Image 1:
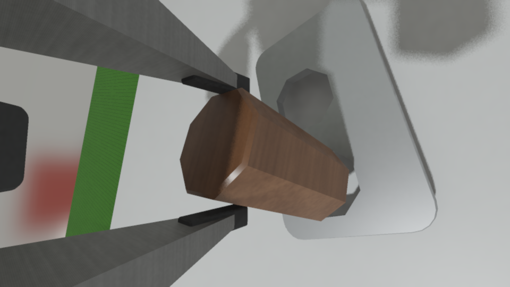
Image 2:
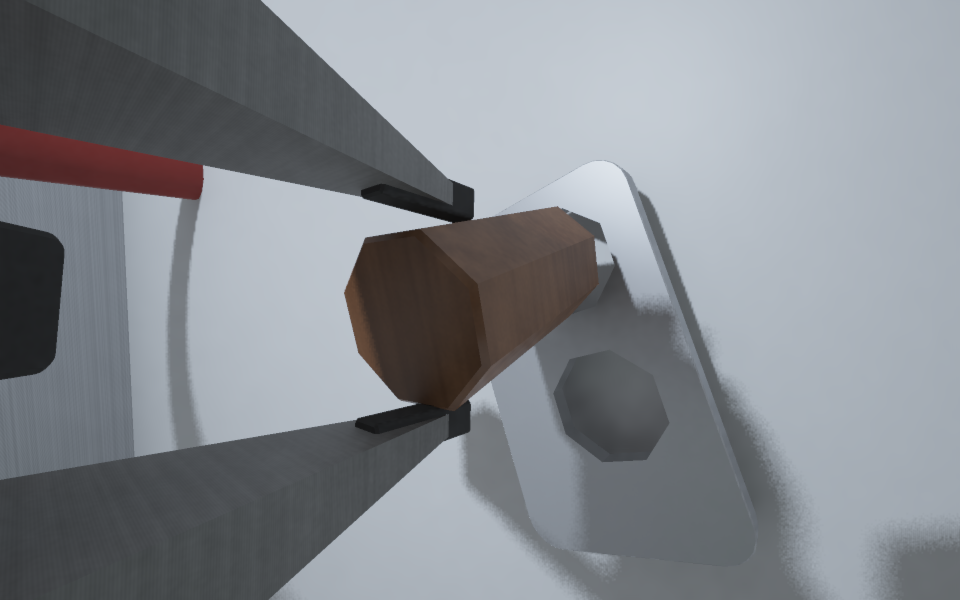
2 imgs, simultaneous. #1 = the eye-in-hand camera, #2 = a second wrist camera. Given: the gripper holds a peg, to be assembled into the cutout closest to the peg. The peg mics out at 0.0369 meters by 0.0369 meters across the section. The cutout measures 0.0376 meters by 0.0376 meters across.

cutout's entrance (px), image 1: [322, 182]
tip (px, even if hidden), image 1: [313, 182]
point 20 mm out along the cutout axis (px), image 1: [305, 182]
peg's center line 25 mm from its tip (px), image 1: [286, 171]
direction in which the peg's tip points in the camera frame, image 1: [0.67, 0.32, 0.67]
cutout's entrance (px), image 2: [559, 264]
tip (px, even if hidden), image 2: [544, 263]
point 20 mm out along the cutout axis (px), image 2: [532, 263]
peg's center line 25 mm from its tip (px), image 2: [509, 279]
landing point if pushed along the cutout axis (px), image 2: [559, 264]
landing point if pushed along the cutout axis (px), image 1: [322, 182]

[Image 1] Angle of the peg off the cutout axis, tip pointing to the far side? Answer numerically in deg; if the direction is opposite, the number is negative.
-2

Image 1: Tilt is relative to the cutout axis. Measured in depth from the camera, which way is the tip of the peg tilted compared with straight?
Toward the camera

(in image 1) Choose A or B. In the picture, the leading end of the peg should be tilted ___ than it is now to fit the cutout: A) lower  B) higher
B

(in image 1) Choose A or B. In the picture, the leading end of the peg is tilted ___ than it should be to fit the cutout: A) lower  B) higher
A

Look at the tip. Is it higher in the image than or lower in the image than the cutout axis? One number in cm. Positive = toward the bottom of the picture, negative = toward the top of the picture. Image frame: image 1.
0.01

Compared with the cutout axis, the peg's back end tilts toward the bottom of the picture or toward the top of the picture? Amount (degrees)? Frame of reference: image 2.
down, 11°

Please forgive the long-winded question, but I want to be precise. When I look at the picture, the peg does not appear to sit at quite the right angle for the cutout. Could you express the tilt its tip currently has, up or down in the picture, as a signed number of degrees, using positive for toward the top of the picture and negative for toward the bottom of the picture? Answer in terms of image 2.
+11°

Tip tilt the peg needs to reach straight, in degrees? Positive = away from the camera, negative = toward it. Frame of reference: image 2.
-5°
